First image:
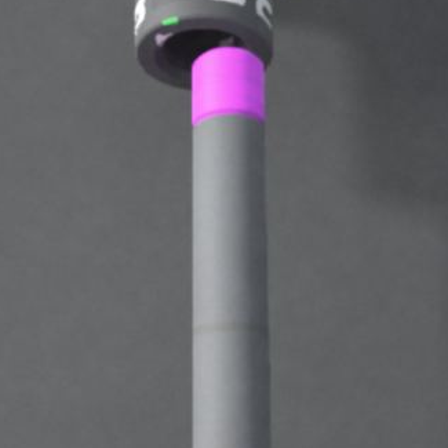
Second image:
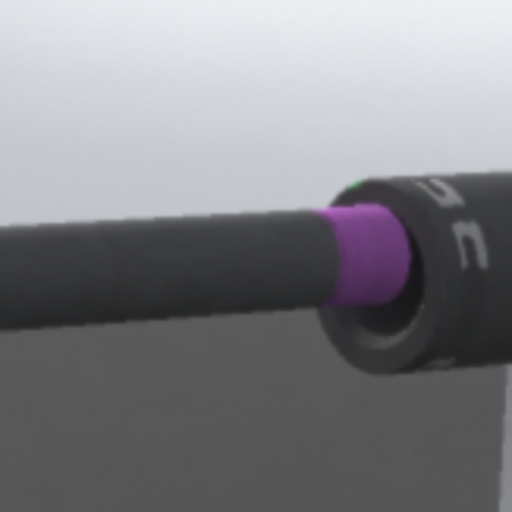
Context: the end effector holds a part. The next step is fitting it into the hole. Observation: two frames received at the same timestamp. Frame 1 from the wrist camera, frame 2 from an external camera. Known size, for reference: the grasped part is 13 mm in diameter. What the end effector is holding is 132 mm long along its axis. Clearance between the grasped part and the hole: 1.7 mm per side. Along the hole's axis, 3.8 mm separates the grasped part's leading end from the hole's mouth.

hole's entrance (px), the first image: [204, 57]
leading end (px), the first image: [228, 64]
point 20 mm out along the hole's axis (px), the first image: [204, 155]
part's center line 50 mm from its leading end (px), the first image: [231, 330]
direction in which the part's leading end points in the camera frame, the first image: [-0.01, -0.98, 0.20]
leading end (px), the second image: [380, 254]
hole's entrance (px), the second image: [375, 276]
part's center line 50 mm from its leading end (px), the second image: [88, 273]
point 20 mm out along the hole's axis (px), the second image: [263, 284]
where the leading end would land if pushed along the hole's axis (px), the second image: [401, 253]
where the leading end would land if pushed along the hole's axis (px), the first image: [228, 45]

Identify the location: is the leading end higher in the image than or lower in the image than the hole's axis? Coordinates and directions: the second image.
higher

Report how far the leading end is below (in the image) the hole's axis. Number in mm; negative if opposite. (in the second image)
-3

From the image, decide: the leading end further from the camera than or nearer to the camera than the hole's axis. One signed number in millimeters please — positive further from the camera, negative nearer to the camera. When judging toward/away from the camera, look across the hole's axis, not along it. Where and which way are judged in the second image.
-5

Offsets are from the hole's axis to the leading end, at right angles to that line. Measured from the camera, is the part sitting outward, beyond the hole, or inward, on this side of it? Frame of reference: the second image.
Inward

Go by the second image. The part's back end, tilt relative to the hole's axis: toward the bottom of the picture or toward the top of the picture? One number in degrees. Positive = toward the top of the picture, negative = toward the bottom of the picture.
0
